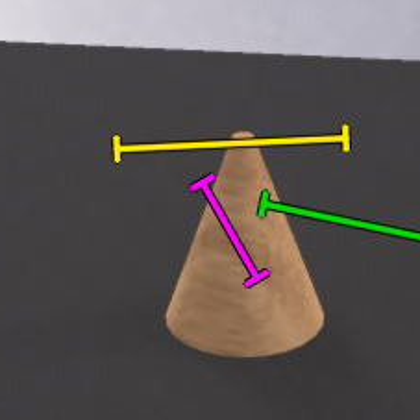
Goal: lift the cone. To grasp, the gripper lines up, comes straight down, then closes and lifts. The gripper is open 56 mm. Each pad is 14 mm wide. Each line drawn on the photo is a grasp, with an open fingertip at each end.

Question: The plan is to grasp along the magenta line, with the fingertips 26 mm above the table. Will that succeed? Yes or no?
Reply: Yes
